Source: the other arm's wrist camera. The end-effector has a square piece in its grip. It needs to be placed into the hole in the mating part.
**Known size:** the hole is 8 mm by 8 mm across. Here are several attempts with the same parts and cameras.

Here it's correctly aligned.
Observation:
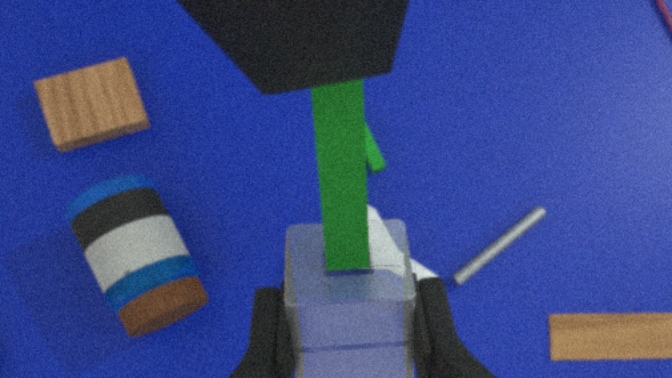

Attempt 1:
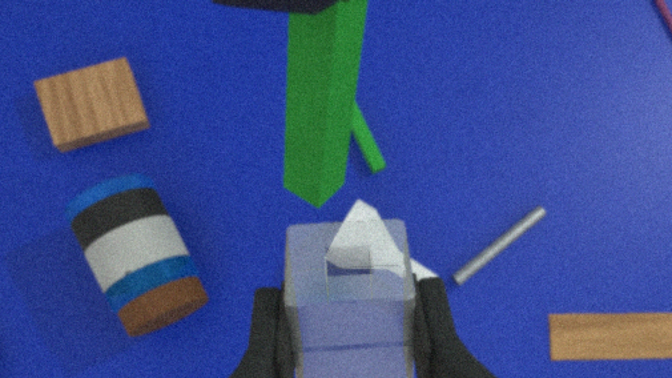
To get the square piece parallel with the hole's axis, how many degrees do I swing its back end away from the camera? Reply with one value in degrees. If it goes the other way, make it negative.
+13
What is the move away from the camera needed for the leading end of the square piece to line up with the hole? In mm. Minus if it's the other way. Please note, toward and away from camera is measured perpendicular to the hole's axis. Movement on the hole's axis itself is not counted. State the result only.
-6.3
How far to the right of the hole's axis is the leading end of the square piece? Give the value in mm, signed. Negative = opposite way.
-4.8
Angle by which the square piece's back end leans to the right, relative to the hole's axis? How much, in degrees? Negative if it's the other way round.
+7
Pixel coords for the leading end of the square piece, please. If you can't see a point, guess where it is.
[313, 185]
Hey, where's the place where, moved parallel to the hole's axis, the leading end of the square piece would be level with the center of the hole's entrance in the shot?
[319, 238]
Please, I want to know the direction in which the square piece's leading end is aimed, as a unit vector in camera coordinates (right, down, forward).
[-0.14, 0.52, 0.84]

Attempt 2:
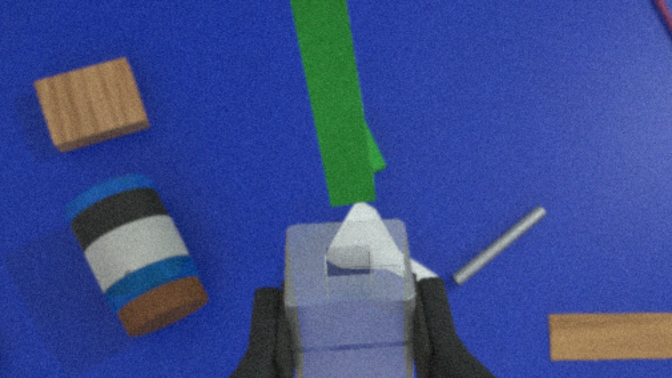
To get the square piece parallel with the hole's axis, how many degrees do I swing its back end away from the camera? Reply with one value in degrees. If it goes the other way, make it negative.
-6
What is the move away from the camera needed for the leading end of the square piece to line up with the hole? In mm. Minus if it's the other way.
-2.0
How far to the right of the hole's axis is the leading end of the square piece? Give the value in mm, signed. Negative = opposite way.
+1.5
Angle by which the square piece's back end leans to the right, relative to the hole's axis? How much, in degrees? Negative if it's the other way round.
-6
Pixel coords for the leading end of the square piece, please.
[352, 192]
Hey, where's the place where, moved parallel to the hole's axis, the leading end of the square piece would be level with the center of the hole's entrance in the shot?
[356, 250]
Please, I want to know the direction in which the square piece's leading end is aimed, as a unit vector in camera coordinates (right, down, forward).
[0.13, 0.75, 0.64]

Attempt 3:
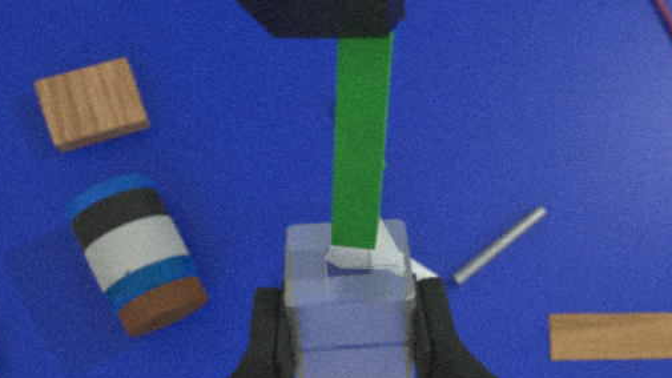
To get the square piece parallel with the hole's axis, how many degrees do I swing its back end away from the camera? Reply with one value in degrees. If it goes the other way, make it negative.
-9
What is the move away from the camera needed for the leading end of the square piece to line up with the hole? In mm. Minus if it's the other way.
+1.0
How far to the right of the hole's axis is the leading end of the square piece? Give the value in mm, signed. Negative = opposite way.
+1.5
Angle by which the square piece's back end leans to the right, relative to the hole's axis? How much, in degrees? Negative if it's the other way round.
+5
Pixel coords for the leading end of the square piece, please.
[355, 237]
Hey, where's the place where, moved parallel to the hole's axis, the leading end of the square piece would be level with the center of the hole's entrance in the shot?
[356, 261]
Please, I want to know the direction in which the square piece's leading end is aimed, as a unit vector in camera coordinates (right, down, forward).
[-0.07, 0.80, 0.59]

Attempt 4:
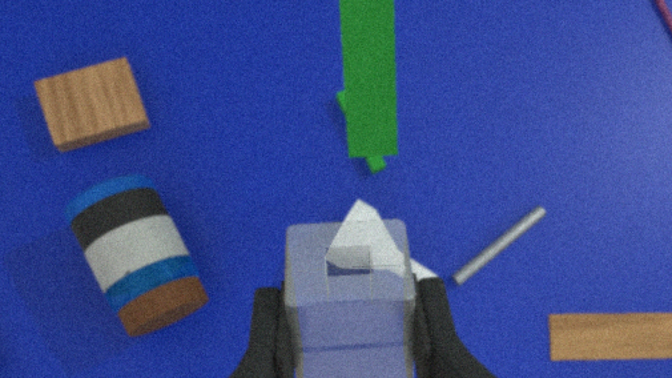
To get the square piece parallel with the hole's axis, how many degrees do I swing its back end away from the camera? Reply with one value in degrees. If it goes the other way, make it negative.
-13
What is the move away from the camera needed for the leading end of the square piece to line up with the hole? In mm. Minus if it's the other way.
-0.2
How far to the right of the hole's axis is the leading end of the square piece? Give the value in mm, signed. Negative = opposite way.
+4.8
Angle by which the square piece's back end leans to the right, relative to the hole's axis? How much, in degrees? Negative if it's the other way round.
0
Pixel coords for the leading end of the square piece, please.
[371, 148]
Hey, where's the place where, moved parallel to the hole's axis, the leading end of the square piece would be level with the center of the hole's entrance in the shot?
[375, 257]
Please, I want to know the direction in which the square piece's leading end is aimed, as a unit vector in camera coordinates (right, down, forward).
[0.03, 0.84, 0.54]

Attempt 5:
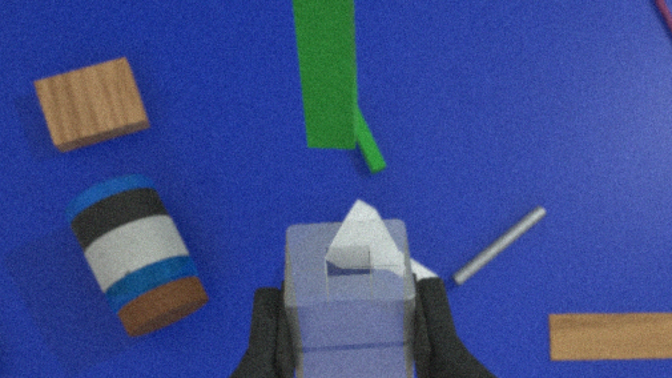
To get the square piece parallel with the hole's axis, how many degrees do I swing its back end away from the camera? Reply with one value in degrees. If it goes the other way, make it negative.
+9
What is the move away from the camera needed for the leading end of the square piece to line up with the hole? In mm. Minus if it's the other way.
-4.7
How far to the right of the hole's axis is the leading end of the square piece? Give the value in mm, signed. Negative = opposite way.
-1.0
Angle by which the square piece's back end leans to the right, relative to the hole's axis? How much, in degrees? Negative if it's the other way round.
0
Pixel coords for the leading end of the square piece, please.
[333, 133]
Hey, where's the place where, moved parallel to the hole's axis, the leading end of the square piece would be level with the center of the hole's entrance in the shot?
[341, 242]
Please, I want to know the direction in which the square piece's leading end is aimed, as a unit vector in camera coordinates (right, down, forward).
[0.00, 0.58, 0.82]

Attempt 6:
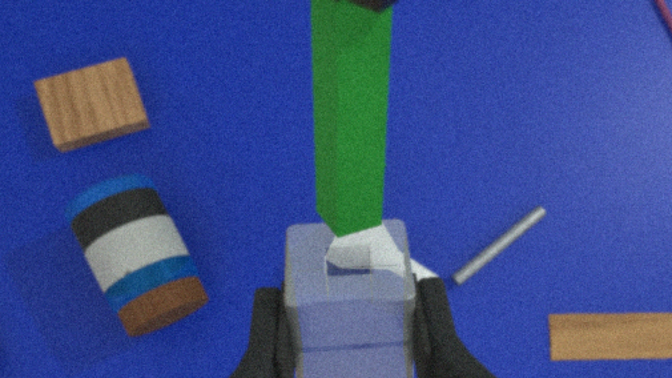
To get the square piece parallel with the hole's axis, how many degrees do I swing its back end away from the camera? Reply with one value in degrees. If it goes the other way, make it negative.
0
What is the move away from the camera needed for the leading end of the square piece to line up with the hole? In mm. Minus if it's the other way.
+9.8
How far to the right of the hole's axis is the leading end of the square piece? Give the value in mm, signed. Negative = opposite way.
+0.6
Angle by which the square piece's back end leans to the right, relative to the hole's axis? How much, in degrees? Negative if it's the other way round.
+3
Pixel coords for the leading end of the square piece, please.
[348, 218]
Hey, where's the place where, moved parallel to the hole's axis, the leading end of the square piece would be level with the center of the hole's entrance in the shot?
[353, 296]
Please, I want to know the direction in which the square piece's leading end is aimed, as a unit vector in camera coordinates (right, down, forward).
[-0.04, 0.70, 0.71]
